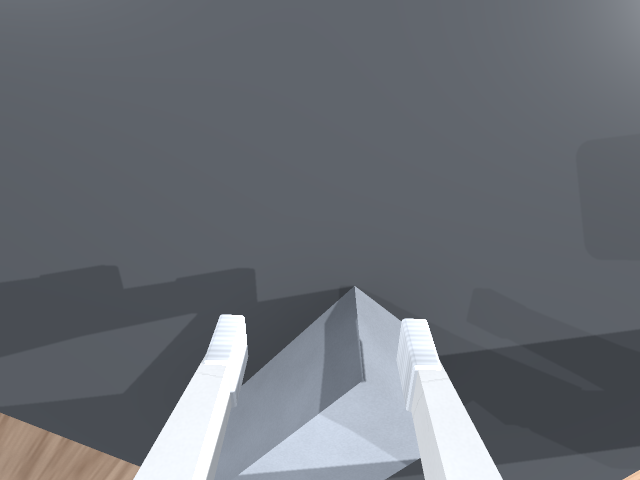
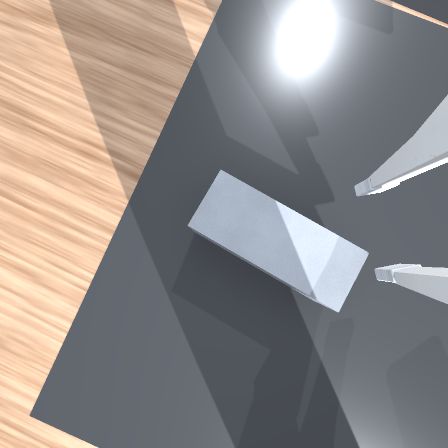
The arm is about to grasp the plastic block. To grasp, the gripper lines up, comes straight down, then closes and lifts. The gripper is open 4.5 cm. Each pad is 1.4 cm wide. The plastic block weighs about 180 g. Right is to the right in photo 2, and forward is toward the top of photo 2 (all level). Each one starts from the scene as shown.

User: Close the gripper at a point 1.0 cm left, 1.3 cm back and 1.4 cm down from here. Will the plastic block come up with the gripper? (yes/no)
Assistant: no

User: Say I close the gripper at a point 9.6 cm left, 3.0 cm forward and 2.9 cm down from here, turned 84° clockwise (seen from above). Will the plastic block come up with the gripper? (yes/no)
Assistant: no

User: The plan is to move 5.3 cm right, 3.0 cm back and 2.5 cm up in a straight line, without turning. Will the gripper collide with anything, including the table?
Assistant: No.

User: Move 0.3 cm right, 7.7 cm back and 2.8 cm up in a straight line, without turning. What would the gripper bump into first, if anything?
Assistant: Nothing

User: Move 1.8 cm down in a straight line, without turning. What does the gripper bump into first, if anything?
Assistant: Nothing
